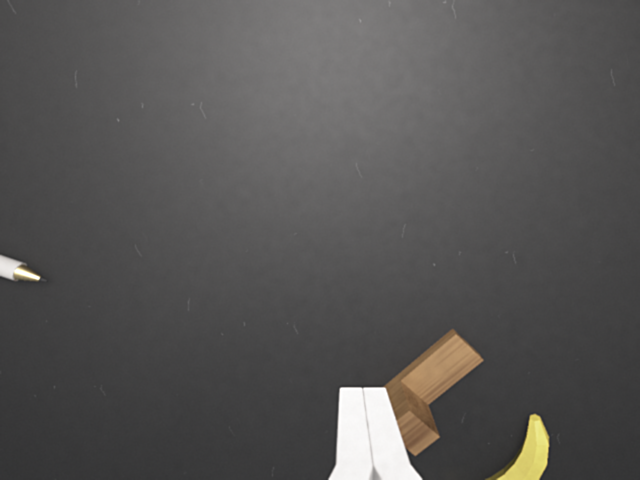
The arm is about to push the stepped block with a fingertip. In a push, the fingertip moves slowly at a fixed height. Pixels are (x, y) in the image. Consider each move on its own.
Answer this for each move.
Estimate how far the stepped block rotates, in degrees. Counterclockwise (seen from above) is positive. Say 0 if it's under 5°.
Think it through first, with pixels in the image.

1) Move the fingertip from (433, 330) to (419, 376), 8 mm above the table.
Center of mass: (417, 397)
The line of the push goes through the center of mass.
The fingertip meets that side 57° from head-on, so it slides along it, and the force ends up left of the center of mass.
That turns it clockwise.
Answer: -25

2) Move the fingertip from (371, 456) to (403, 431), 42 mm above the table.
Center of mass: (417, 397)
The line of the push goes through the center of mass.
That leaves almost no lever to turn it.
Answer: 0
